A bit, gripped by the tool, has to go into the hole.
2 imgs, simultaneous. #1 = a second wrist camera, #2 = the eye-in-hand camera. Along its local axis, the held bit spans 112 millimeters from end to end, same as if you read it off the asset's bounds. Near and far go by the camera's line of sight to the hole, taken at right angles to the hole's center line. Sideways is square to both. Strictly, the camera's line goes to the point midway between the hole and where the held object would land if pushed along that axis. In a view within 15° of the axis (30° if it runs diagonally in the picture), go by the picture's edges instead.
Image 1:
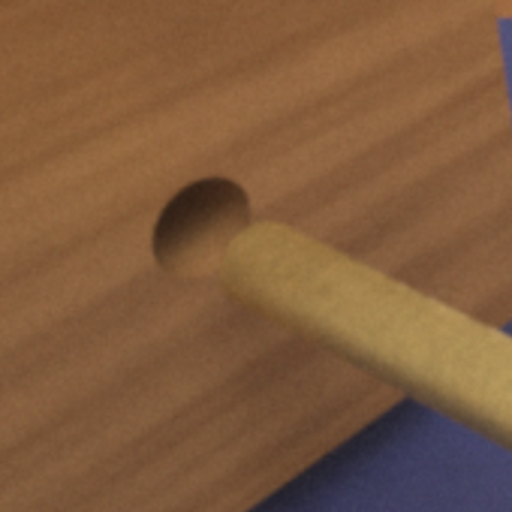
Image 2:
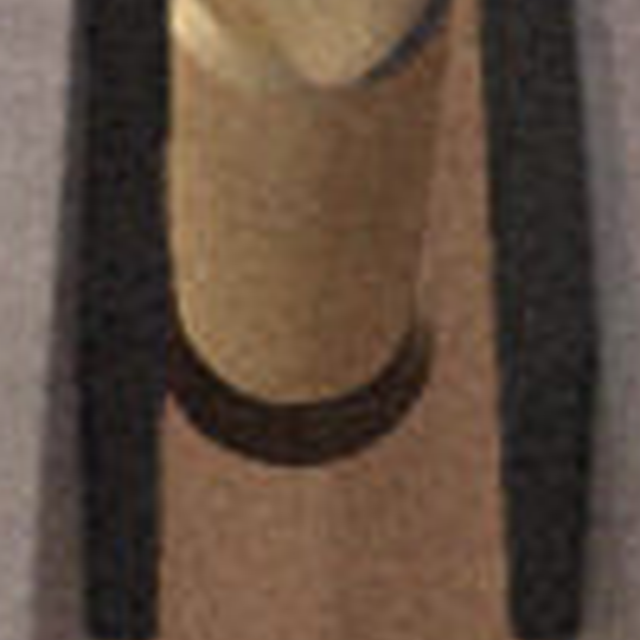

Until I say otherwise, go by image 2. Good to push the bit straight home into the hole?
Yes. It's lined up and straight, so push it straight in.
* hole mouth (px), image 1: (203, 227)
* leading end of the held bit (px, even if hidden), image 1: (252, 259)
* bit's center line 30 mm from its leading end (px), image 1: (436, 355)
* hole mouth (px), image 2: (294, 324)
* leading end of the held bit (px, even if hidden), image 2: (296, 290)
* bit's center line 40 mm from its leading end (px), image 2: (302, 29)
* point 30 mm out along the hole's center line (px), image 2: (299, 156)
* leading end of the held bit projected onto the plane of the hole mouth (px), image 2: (294, 340)
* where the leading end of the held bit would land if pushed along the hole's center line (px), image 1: (197, 230)
